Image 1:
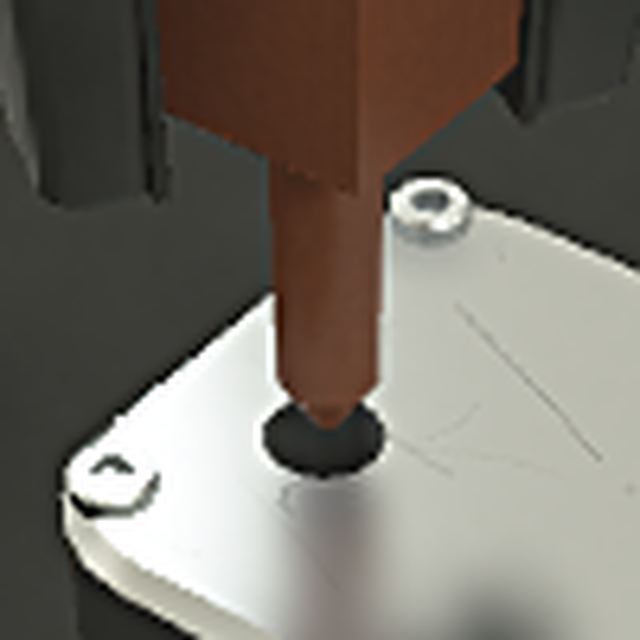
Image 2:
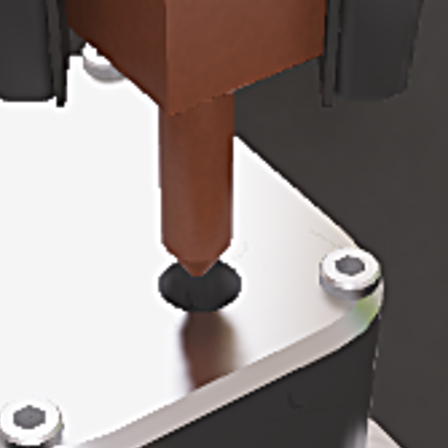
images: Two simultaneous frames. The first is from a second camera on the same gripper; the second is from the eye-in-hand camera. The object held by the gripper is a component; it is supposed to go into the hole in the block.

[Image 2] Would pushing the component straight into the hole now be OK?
Yes. It's lined up and straight, so slide it straight in.
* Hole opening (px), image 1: (323, 436)
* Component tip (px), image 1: (328, 420)
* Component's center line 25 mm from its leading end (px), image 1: (326, 72)
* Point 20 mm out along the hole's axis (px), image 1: (322, 169)
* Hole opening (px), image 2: (199, 284)
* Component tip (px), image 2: (197, 271)
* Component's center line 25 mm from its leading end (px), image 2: (195, 32)
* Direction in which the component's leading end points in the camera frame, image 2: [-0.01, 0.64, 0.76]
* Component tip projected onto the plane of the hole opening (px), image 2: (197, 282)
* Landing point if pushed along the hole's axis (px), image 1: (328, 437)
